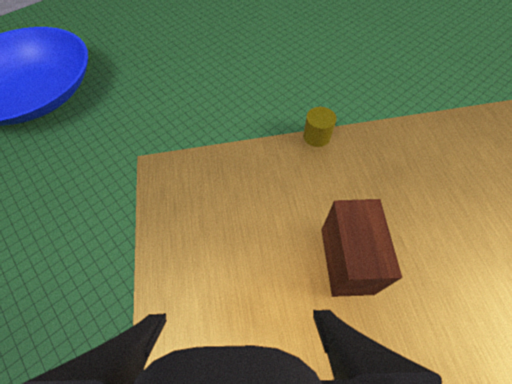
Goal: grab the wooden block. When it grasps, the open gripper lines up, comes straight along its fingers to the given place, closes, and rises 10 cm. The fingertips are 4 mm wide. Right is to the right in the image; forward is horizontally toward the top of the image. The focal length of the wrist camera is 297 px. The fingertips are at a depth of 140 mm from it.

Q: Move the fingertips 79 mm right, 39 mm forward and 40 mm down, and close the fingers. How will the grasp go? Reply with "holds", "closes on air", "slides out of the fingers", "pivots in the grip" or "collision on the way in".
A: holds

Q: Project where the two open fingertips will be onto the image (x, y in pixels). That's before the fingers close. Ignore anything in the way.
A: (313, 261) and (419, 258)

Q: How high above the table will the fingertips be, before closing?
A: 37 mm
